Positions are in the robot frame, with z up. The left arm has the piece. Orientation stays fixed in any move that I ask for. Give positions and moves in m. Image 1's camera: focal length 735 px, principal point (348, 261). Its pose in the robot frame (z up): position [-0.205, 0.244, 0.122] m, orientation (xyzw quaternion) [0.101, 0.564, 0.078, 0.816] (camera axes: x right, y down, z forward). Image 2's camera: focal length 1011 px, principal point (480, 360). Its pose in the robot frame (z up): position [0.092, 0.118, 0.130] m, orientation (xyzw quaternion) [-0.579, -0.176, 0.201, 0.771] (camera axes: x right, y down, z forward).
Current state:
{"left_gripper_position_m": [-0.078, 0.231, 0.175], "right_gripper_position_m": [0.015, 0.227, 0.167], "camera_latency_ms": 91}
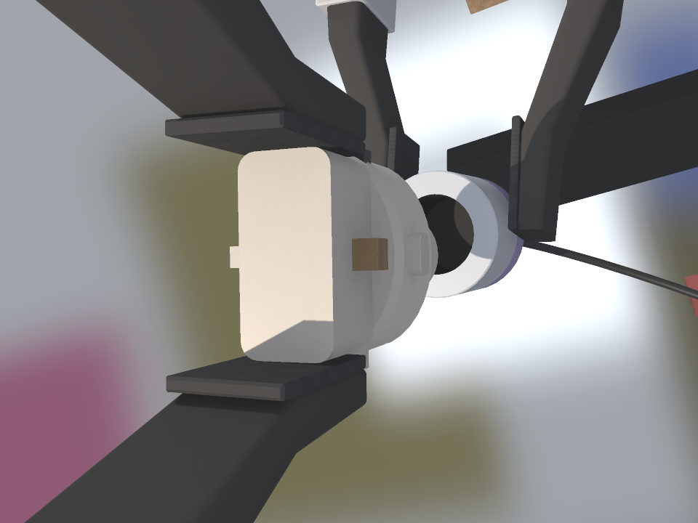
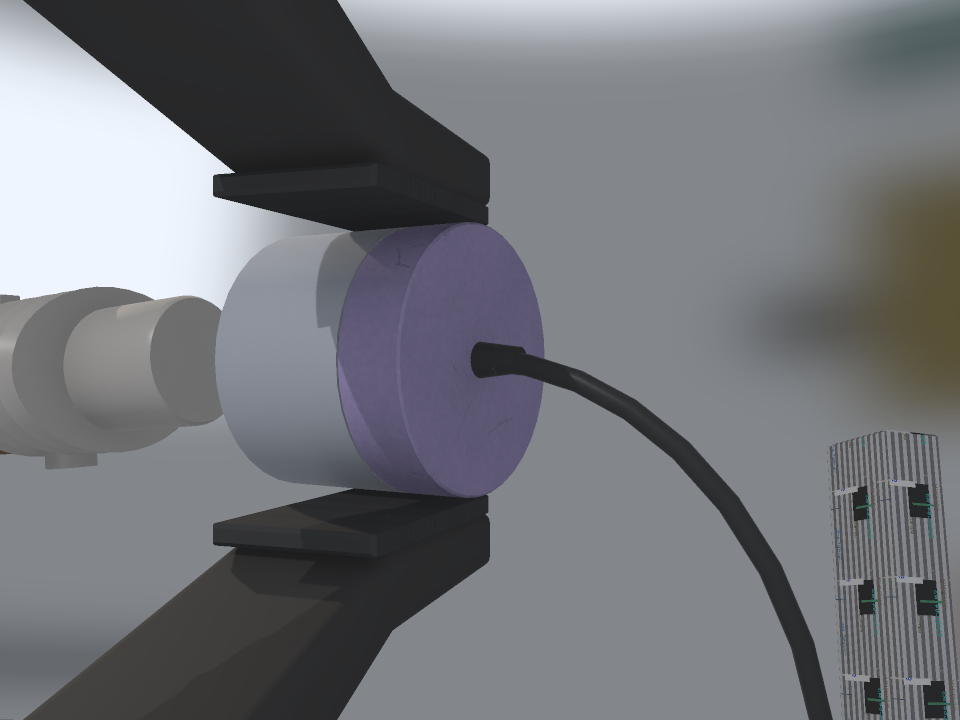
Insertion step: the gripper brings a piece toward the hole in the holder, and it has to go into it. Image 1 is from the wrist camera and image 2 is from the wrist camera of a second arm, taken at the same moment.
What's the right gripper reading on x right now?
0.015 m
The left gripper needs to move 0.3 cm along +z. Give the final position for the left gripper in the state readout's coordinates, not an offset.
[-0.078, 0.231, 0.178]
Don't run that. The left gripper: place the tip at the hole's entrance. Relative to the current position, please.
[0.027, -0.005, -0.004]
